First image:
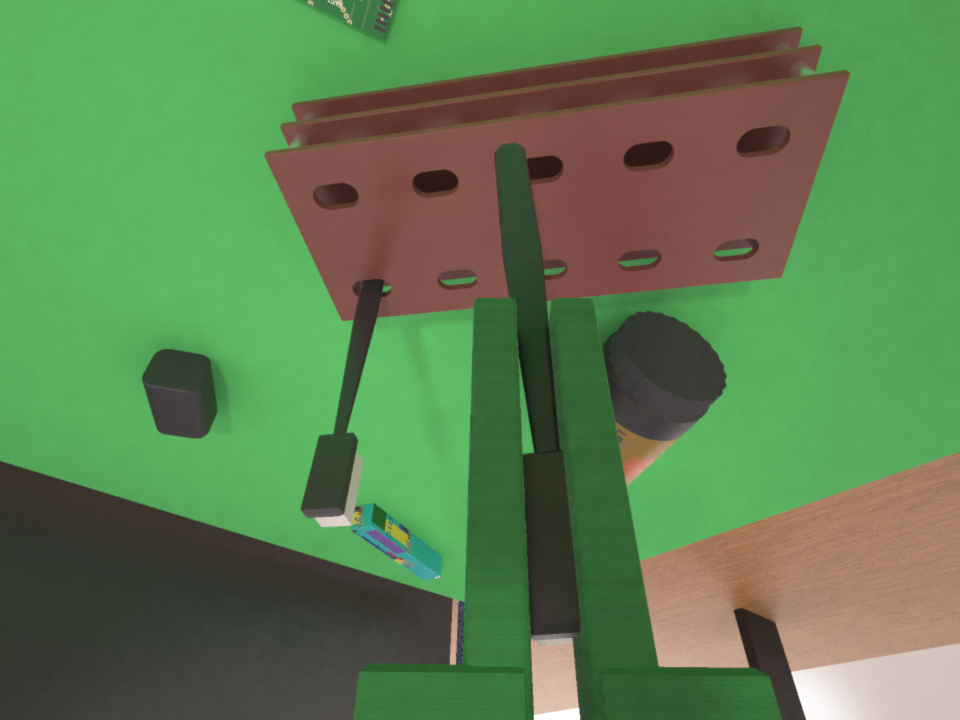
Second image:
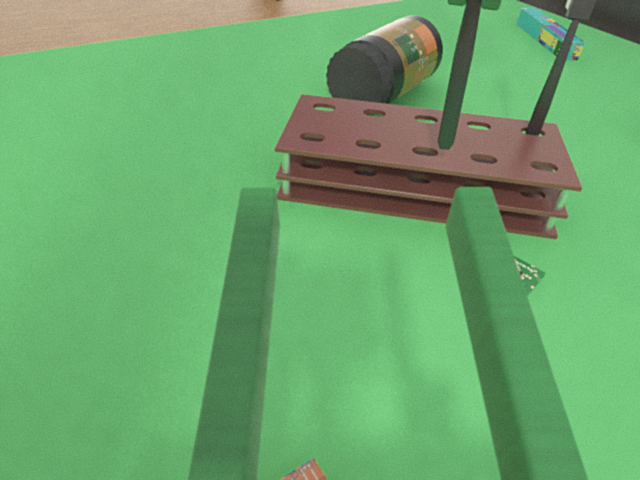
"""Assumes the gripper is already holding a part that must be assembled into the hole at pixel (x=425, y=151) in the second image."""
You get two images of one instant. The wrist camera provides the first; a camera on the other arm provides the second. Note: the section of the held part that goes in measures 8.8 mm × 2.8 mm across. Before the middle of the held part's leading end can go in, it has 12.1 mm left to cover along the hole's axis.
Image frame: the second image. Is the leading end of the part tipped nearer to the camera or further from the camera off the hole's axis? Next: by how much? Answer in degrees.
1° further
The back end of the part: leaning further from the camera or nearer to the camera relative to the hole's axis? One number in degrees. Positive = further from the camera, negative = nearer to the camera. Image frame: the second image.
-1
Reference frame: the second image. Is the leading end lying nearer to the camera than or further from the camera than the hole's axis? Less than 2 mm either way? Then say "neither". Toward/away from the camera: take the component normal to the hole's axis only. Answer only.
Nearer
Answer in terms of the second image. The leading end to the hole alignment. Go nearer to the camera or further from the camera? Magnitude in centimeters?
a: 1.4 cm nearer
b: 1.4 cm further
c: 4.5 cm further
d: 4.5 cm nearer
b
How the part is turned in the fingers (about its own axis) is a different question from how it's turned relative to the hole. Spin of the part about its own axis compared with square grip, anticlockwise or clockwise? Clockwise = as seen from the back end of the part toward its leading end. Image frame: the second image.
Anticlockwise
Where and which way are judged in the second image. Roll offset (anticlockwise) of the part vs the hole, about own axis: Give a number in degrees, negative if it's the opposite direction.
0
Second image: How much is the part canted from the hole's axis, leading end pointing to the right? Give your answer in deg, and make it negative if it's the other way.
2
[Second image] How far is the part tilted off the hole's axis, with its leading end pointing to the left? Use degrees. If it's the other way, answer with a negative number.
-2
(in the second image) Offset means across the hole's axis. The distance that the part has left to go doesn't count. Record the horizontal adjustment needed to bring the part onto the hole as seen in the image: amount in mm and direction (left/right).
10 mm left
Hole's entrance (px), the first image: (539, 170)
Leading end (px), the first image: (508, 146)
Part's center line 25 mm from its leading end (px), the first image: (514, 193)
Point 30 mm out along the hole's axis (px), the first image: (545, 226)
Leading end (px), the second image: (444, 148)
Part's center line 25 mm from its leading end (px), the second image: (453, 105)
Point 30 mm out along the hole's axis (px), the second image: (435, 103)
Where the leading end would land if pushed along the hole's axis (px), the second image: (439, 167)
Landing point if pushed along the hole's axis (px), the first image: (508, 126)
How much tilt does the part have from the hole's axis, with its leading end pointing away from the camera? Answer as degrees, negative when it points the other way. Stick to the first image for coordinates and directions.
1
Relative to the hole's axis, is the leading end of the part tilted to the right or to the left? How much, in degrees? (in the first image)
2° left
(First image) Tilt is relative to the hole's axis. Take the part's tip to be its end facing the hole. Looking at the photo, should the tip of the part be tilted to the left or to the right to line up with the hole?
To the right.
